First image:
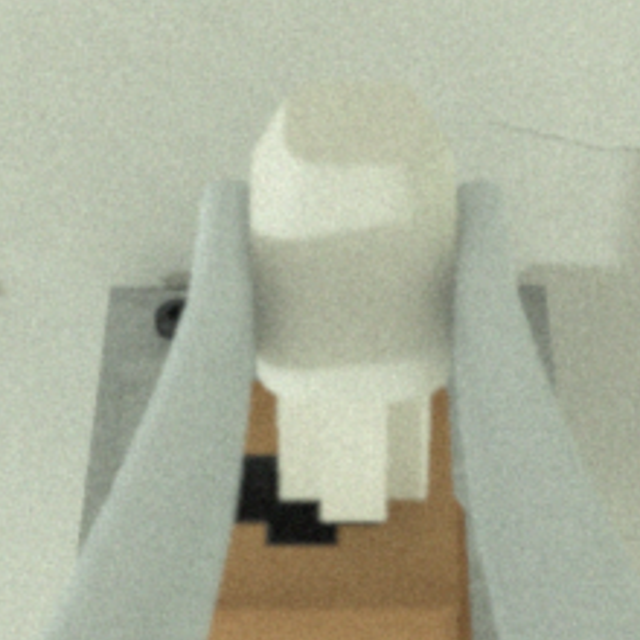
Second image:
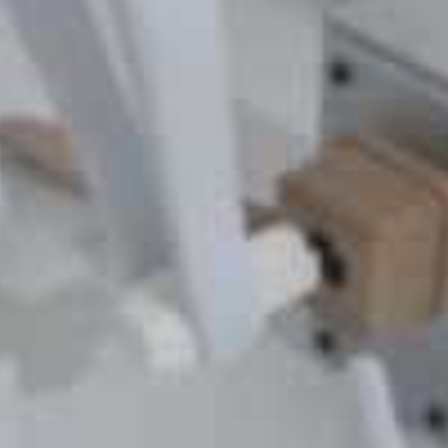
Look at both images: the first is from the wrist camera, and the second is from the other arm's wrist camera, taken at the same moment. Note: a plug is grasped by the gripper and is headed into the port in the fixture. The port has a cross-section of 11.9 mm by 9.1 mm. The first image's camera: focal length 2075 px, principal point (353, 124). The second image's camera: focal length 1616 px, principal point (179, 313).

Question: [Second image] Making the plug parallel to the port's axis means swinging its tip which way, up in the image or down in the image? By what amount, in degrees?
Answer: 0 degrees

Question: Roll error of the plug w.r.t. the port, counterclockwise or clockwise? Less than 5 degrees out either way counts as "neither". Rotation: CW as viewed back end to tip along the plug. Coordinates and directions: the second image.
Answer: neither

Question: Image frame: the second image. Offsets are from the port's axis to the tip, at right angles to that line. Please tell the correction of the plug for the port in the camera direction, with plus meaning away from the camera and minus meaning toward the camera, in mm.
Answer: -3.1 mm

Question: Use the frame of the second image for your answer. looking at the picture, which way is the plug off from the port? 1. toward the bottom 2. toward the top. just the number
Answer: 2

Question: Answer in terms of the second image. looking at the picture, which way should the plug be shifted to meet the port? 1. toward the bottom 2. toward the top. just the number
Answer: 1

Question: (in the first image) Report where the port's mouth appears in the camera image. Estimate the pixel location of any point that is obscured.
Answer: (302, 488)

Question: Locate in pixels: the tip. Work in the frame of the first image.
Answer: (353, 468)

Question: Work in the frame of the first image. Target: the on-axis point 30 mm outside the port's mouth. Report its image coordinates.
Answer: (296, 216)

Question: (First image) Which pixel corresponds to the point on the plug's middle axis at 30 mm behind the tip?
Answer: (353, 191)

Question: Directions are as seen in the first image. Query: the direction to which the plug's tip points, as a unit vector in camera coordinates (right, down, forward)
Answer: [0.00, 0.77, 0.64]

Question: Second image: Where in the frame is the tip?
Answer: (295, 255)

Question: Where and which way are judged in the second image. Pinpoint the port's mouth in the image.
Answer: (321, 260)

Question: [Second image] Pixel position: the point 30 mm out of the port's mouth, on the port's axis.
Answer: (188, 330)

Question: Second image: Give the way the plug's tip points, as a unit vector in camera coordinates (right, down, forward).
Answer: [0.77, -0.40, 0.49]

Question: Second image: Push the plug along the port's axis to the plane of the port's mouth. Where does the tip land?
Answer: (304, 251)

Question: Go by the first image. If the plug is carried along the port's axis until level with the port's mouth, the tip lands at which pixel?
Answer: (353, 486)

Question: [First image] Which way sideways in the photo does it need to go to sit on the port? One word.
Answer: left
